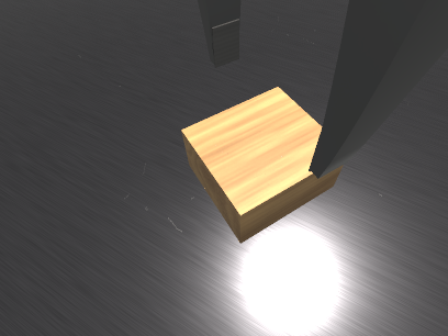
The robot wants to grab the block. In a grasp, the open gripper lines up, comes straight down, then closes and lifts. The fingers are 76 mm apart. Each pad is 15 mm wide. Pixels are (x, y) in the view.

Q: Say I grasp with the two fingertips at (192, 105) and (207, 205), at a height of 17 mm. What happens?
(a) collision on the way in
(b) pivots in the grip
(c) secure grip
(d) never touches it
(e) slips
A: a
